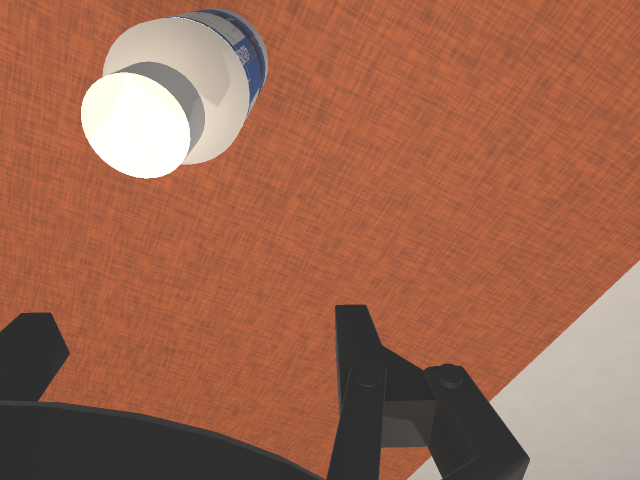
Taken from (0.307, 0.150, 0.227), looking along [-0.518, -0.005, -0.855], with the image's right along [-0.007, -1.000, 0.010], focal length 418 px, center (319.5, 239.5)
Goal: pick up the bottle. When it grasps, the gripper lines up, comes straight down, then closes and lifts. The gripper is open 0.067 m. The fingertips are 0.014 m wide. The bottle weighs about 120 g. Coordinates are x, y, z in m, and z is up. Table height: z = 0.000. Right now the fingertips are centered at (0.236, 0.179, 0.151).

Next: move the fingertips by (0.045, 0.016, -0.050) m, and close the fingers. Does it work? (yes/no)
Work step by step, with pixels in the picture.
Open fingertips: (44, 97) and (274, 91)
Their height above the table: 0.101 m
Way in: clear.
The fingers overlap it by 0.016 m from their tips.
Width at the pads: 0.027 m
Once gripped, the pads press on it head-on.
Weight: about 120 g
Center of mass: (197, 80), 0.006 m horizontally from the middle of where it's gripped
The pads can hold that.
Answer: yes
